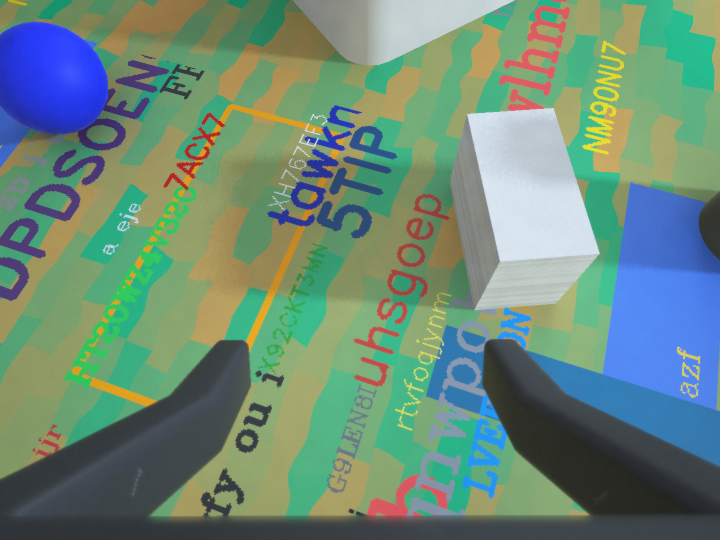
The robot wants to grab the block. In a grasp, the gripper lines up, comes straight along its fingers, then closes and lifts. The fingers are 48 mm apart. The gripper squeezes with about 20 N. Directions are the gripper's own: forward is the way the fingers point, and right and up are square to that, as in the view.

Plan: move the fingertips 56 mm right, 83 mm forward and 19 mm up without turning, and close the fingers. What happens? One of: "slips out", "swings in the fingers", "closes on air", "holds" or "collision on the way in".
holds
